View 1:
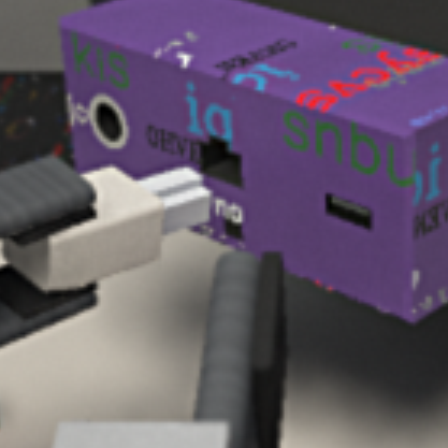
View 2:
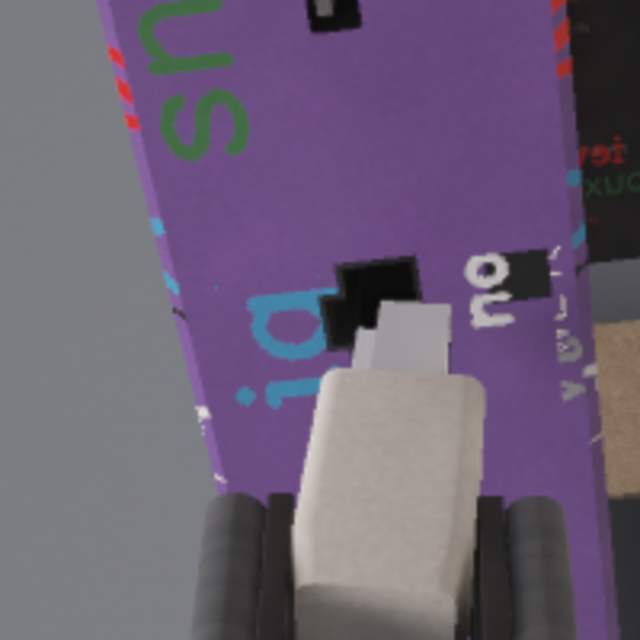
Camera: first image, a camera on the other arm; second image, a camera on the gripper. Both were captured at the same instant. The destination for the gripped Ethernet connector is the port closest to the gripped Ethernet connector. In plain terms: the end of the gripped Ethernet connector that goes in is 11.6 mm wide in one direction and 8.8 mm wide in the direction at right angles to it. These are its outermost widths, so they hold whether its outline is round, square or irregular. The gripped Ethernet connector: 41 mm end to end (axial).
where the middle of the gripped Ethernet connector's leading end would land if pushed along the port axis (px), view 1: (225, 180)
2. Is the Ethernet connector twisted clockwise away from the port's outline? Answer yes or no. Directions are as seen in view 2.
Yes
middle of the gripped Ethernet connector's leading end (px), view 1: (193, 194)
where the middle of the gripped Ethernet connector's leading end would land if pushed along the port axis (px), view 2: (416, 300)
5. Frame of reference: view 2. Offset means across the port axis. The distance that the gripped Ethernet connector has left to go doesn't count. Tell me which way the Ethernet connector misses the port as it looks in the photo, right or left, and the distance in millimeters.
Right, 3 millimeters
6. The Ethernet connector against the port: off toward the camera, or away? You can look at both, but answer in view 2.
toward the camera
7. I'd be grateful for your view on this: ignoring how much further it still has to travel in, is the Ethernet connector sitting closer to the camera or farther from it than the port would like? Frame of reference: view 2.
closer
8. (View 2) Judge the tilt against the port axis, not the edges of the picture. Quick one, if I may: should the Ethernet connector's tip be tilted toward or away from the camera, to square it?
Away
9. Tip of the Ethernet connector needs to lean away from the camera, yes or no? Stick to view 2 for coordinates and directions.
Yes
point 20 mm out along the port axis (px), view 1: (150, 194)
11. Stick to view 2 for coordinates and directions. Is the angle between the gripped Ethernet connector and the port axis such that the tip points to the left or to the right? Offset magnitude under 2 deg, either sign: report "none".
right
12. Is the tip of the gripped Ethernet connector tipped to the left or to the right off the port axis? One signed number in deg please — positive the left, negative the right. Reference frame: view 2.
-4
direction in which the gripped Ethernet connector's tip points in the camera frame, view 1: [0.67, -0.29, 0.69]
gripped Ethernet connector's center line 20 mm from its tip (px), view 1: (116, 218)
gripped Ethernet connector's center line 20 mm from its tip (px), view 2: (397, 485)
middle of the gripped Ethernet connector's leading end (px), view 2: (415, 351)
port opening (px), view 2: (384, 317)
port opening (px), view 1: (220, 163)
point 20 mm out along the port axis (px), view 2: (380, 429)
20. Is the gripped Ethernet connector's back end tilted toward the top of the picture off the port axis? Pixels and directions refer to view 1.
yes
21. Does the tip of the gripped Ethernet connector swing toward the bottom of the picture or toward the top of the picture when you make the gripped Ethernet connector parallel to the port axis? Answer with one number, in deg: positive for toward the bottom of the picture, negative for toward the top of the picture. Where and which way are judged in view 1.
-6
